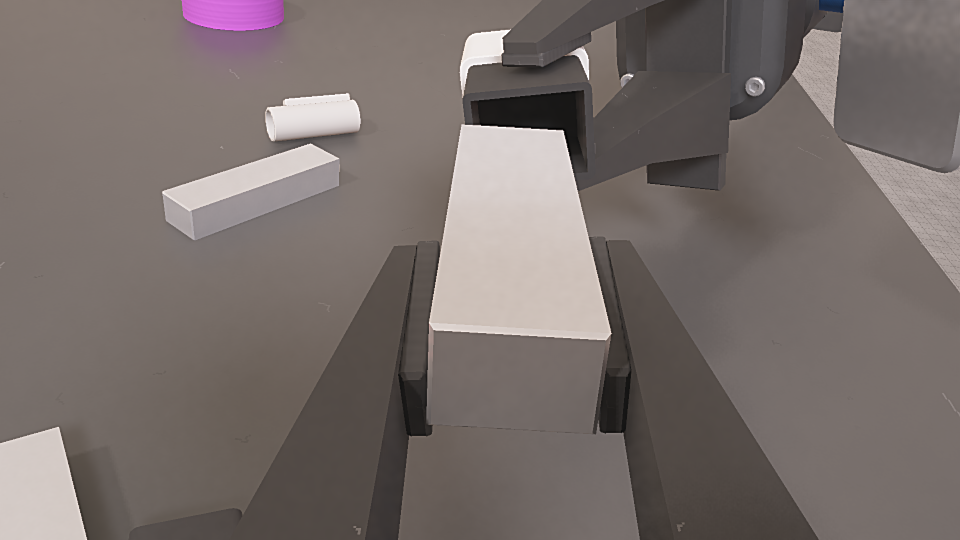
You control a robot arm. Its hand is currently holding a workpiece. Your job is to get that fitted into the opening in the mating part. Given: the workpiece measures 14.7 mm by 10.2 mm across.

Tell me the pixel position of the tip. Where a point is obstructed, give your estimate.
x=509, y=160

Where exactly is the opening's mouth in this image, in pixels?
x=530, y=137

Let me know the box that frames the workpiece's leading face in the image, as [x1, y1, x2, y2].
[461, 126, 559, 192]

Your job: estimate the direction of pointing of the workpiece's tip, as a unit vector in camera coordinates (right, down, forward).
[0.02, -0.45, 0.89]

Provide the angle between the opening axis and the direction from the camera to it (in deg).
17.3°

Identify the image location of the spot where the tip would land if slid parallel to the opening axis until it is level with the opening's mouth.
x=509, y=128

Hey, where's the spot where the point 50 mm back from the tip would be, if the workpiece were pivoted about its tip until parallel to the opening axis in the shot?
x=514, y=341

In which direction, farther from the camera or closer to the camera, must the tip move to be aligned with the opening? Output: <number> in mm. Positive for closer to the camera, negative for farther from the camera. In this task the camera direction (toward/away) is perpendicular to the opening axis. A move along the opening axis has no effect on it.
-2

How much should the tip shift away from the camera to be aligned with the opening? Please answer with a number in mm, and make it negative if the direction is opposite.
+2

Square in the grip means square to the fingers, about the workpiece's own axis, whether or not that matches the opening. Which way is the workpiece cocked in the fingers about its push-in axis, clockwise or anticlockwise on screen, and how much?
clockwise, 5.3°

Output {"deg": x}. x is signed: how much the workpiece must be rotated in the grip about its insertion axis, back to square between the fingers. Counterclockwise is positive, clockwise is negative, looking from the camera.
{"deg": 5.3}

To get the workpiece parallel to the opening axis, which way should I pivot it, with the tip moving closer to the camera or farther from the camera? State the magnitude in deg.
0.0°

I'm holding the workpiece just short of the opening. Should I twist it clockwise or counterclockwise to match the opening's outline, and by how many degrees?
Counterclockwise, 9.1 degrees.

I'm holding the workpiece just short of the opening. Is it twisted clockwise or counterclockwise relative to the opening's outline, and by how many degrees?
Clockwise, 9.1 degrees.
